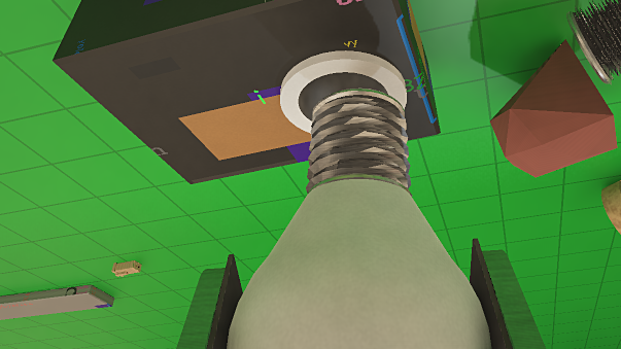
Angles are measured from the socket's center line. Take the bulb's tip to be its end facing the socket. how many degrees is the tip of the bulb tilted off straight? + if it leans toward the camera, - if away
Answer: +3°
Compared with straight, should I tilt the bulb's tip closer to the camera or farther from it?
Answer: Farther from the camera.
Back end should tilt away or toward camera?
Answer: toward
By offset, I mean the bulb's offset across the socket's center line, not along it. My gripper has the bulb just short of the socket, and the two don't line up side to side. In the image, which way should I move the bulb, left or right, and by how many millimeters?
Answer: Left, 4.1 mm
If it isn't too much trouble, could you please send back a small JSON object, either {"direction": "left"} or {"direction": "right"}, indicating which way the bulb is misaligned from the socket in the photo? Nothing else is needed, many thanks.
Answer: {"direction": "right"}
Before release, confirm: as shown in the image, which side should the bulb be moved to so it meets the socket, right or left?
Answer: Left
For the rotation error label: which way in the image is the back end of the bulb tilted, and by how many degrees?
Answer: Left, 2°
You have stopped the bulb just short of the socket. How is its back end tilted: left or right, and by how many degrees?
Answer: Left, 2°
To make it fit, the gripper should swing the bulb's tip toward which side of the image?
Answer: Left
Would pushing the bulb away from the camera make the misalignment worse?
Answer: No
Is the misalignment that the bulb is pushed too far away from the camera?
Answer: No
